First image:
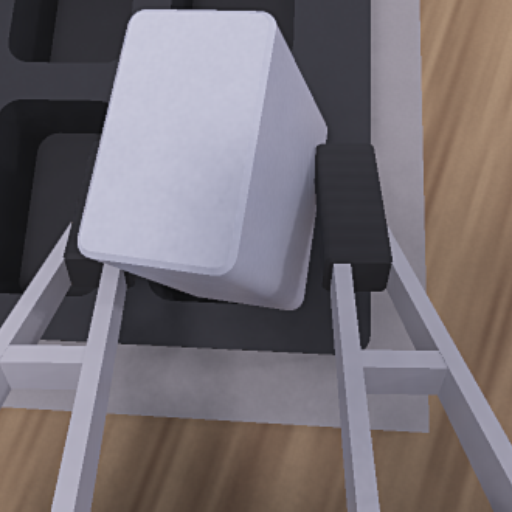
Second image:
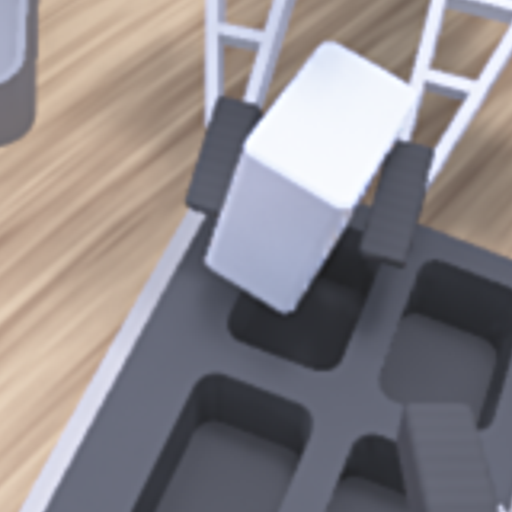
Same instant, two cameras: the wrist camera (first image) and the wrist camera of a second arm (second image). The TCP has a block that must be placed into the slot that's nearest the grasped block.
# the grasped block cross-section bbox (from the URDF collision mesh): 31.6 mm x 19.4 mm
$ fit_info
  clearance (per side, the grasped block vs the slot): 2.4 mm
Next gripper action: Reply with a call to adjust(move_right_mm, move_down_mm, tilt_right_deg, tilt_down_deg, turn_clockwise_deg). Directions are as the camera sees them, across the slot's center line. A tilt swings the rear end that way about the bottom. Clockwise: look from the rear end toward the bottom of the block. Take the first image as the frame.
adjust(-7.6, -3.5, 11, 2, -7)

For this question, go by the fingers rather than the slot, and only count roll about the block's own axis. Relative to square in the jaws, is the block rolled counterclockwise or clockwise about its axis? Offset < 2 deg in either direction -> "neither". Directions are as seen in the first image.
Clockwise

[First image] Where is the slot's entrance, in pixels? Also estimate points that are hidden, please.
(220, 198)

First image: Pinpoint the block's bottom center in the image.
(259, 206)

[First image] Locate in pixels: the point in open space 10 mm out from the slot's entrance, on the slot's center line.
(213, 186)

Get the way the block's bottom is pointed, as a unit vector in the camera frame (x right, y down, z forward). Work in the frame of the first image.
[0.27, 0.32, 0.91]

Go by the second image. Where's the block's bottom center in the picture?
(282, 233)

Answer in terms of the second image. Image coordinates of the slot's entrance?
(308, 285)

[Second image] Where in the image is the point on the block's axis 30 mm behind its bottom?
(324, 145)

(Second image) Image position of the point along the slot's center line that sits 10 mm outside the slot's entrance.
(314, 257)

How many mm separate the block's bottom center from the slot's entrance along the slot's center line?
9.5 mm

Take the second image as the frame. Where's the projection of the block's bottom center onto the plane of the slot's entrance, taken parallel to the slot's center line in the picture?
(279, 261)

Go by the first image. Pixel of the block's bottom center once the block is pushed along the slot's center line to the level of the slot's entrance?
(262, 217)

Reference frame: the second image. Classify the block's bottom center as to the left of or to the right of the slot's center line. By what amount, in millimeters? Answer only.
Left, 6.8 mm

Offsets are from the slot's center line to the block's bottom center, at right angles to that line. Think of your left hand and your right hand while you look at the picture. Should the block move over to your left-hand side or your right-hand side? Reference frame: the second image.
It should move over to the right-hand side.

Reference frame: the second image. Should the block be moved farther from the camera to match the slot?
No

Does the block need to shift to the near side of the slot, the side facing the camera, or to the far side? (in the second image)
near
